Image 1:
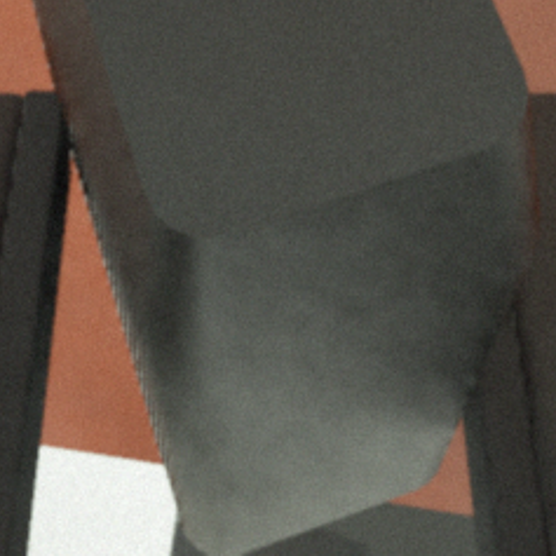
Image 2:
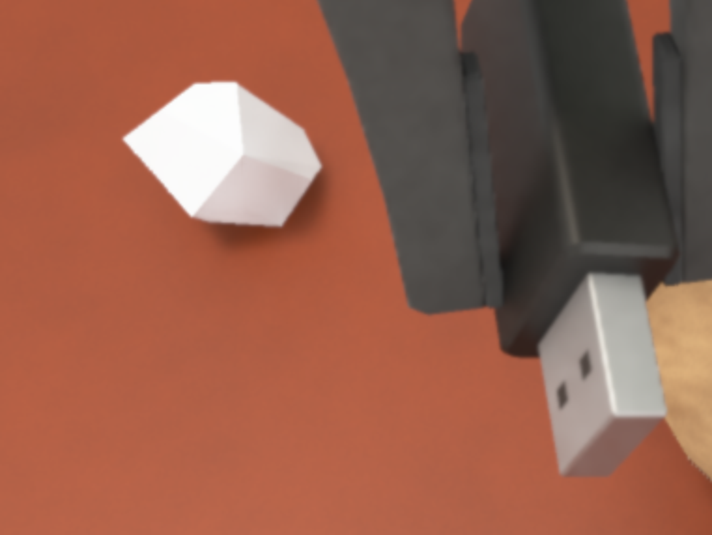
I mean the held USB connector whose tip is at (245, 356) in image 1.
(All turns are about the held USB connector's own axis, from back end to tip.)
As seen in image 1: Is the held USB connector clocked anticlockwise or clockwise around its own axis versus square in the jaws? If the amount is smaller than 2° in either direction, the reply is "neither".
Anticlockwise
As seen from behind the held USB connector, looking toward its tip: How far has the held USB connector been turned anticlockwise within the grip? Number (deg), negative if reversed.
+18.7
